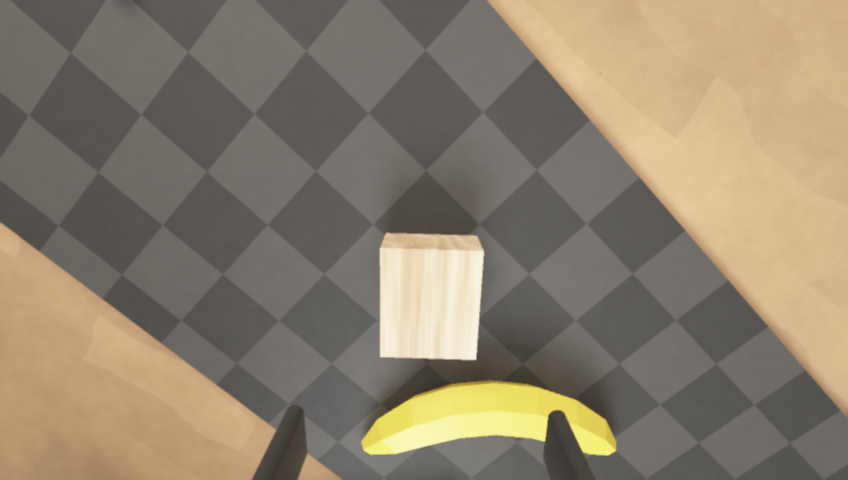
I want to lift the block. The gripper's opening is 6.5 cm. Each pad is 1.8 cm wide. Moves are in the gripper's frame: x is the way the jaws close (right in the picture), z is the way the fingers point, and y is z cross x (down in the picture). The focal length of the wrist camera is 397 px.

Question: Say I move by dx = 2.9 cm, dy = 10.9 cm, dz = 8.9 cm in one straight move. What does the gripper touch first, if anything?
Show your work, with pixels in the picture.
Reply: Path of the gripper's tip: (425, 431) to (475, 476)
Height above the table: 10.9 cm to 2.0 cm
Nothing is in the way.
Answer: Nothing

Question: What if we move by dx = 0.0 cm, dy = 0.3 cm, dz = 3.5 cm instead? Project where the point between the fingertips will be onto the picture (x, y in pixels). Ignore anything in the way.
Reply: (425, 365)

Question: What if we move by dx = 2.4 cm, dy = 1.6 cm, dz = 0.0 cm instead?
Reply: (509, 478)
